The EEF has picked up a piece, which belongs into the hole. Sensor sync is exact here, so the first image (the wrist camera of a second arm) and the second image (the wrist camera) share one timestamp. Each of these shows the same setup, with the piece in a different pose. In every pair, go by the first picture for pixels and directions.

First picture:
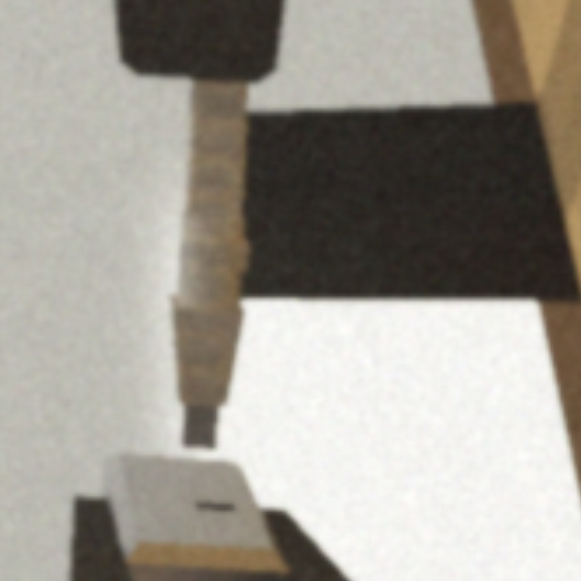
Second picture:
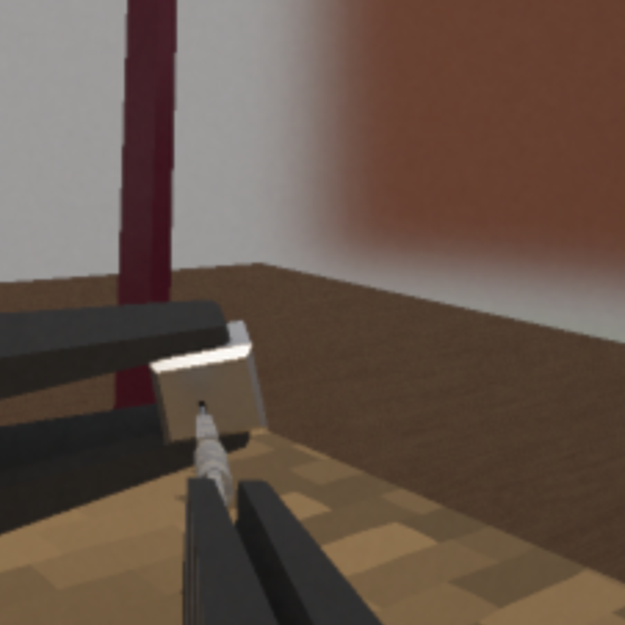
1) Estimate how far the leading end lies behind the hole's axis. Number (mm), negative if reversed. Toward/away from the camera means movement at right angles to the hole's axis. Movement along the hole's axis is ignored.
-0.5
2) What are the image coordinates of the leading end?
[199, 448]
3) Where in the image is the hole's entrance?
[215, 506]

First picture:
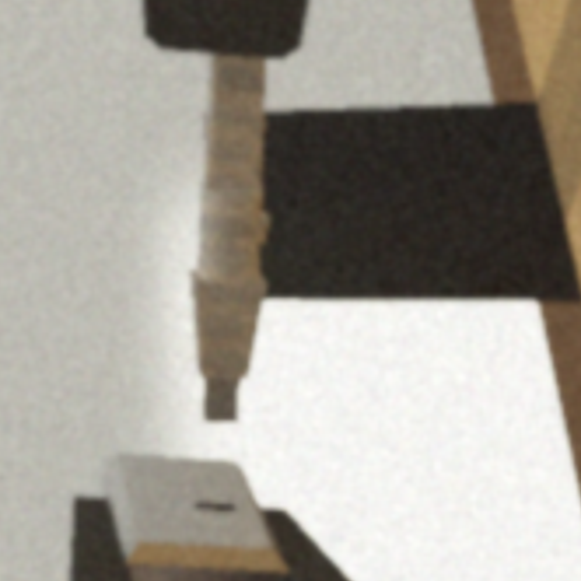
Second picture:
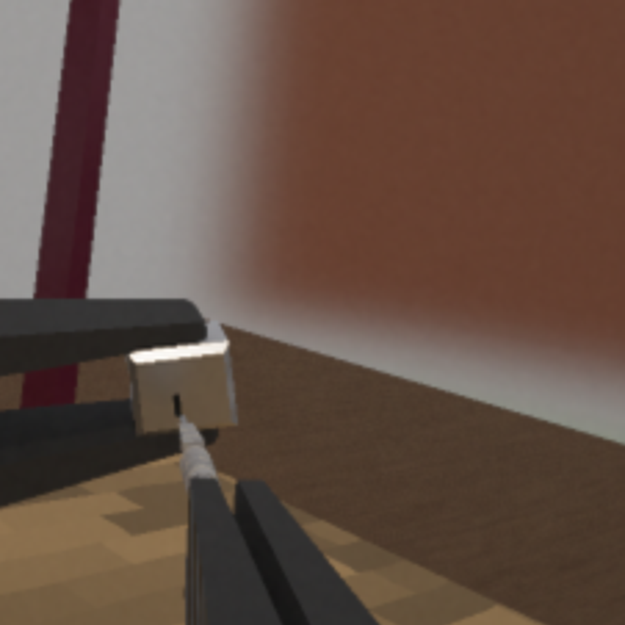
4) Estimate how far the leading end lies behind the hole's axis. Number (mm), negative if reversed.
0.0
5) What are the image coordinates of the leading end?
[219, 421]
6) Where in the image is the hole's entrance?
[215, 506]

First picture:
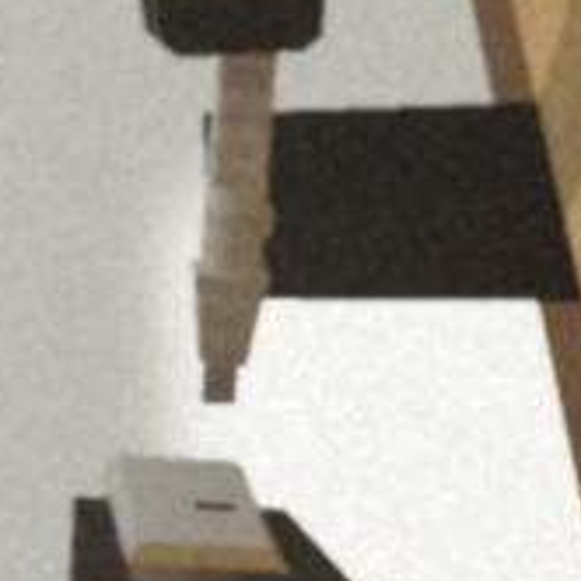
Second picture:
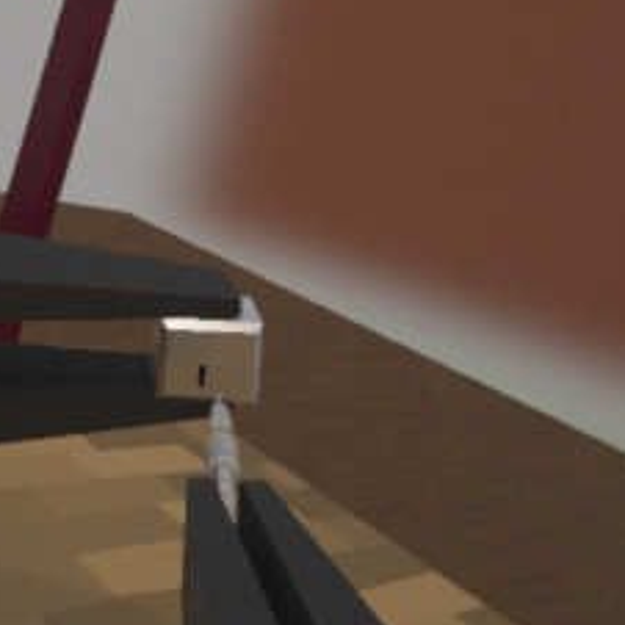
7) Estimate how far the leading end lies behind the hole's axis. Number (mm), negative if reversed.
1.6
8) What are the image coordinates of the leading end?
[218, 403]
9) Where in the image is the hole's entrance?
[215, 506]

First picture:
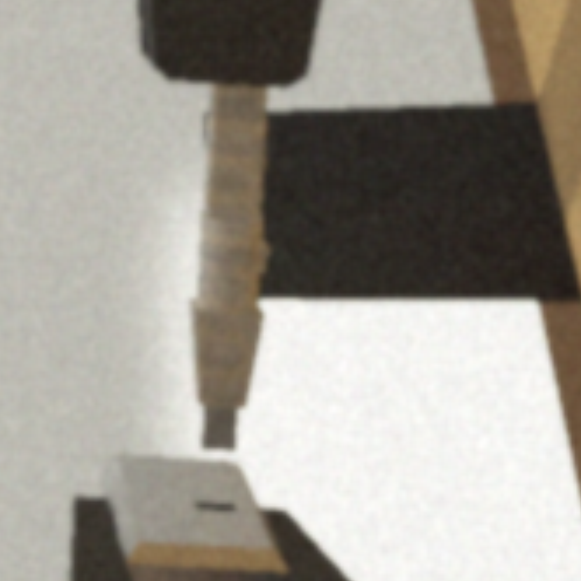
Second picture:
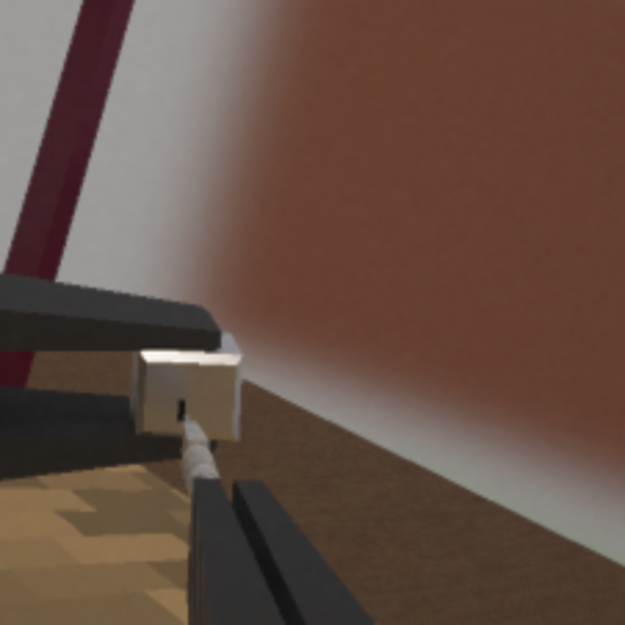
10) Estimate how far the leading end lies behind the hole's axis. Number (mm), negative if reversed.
0.0
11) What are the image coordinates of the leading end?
[218, 450]
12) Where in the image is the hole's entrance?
[215, 506]
